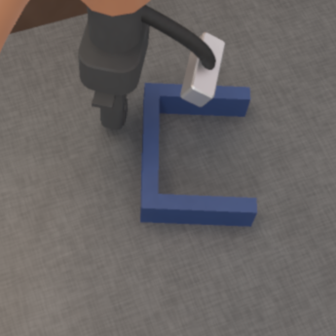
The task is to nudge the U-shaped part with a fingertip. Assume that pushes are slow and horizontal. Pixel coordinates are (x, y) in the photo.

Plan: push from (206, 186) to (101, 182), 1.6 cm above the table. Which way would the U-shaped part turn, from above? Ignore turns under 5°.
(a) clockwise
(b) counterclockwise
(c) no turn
a
